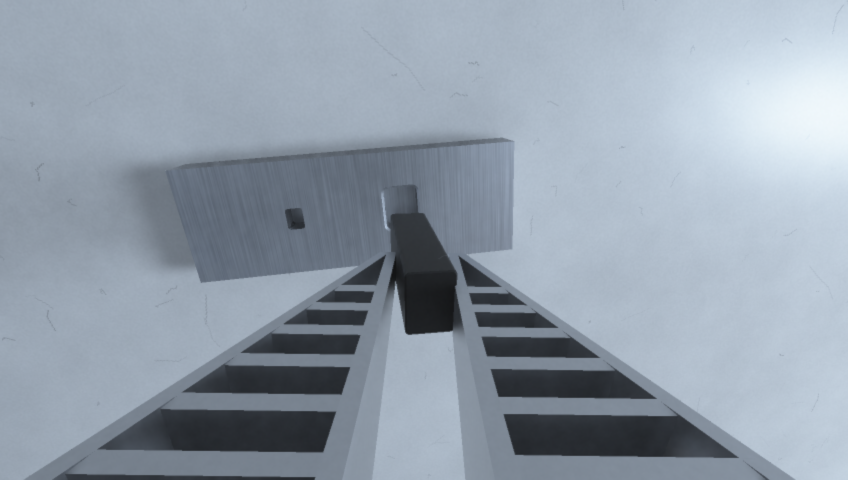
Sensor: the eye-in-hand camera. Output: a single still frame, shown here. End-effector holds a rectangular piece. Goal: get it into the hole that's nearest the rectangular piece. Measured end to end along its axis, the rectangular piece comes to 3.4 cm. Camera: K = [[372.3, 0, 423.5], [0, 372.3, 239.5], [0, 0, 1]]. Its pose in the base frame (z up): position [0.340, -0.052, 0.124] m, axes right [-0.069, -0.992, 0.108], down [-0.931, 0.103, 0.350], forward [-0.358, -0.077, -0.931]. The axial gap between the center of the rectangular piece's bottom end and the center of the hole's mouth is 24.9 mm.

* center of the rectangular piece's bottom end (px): (407, 235)
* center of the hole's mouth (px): (401, 208)
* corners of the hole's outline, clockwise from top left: (382, 189), (416, 186), (419, 227), (387, 230)
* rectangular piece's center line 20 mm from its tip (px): (419, 268)
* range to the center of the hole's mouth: 11.7 cm
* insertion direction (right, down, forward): [-0.11, -0.35, 0.93]
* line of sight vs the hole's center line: 16°
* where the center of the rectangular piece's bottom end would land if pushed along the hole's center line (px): (402, 208)
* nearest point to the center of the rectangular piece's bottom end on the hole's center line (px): (406, 235)
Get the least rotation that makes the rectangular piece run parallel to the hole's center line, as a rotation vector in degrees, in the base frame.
[-3, 0, 0]
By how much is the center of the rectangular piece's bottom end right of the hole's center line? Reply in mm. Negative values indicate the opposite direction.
0.2
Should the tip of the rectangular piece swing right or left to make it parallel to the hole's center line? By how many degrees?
3° right
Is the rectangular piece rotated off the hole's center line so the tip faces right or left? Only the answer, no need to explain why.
left
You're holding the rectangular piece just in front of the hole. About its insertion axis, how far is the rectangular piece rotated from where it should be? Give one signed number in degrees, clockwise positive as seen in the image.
+5°
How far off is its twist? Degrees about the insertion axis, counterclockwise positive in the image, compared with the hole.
-5
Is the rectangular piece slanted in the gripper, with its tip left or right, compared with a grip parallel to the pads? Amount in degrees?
9° left
